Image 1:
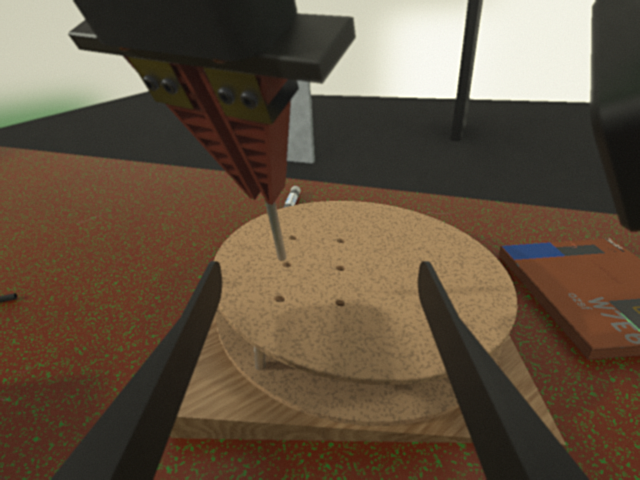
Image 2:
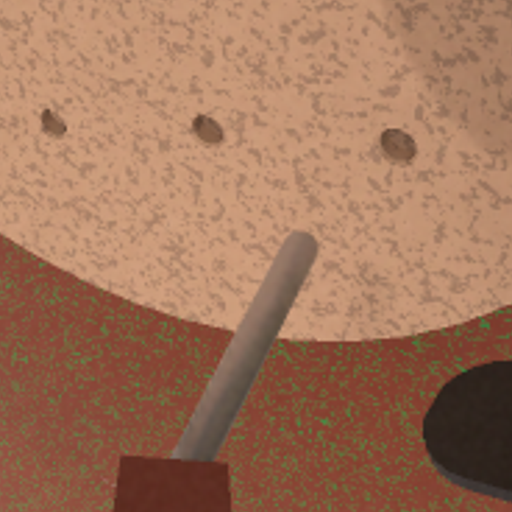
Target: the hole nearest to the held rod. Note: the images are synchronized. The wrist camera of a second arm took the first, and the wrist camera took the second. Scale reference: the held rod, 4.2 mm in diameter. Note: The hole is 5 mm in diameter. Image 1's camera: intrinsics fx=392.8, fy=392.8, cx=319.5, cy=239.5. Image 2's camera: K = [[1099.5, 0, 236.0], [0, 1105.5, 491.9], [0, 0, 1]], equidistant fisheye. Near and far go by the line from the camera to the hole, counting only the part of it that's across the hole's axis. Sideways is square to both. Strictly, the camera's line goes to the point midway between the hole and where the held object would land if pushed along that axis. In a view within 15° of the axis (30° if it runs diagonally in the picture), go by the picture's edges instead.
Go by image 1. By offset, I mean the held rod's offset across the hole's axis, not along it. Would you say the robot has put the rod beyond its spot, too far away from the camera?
Yes
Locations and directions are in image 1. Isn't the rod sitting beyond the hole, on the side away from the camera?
Yes
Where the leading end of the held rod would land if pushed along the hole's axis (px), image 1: [282, 295]
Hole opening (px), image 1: [279, 298]
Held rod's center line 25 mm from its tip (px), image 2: [215, 415]
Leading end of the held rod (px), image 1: [282, 260]
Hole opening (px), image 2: [396, 146]
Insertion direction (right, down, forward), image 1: [-0.05, 0.86, 0.51]
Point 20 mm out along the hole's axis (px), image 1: [279, 263]
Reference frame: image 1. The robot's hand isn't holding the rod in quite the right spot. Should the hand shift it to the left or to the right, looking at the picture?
It should shift it to the left.
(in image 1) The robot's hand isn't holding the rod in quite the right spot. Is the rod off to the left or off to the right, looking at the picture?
It's off to the right.
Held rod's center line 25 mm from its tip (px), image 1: [272, 212]
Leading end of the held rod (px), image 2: [307, 235]
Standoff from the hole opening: 20 mm
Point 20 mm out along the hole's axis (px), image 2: [326, 243]
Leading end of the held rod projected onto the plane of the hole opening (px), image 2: [379, 137]
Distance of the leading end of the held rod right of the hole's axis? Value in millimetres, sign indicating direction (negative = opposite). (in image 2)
-2
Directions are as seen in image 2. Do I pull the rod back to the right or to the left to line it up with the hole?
right
